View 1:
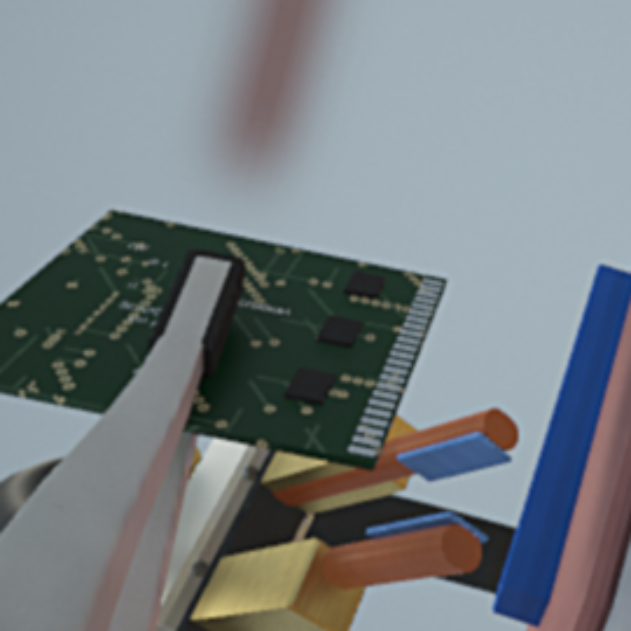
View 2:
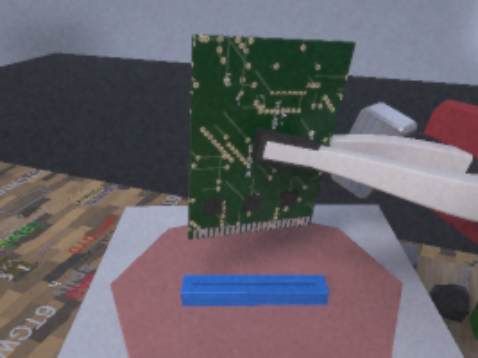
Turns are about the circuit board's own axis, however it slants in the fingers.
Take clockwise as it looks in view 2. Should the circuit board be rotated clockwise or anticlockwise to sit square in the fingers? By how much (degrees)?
10.9° clockwise
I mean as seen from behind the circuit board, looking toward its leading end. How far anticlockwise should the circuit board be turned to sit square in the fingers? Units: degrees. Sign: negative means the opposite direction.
-10.9
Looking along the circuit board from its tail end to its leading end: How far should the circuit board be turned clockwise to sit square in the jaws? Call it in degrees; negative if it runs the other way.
10.9
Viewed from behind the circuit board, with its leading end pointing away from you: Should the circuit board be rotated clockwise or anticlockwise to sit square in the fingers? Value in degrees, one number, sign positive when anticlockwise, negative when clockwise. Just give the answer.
-10.9
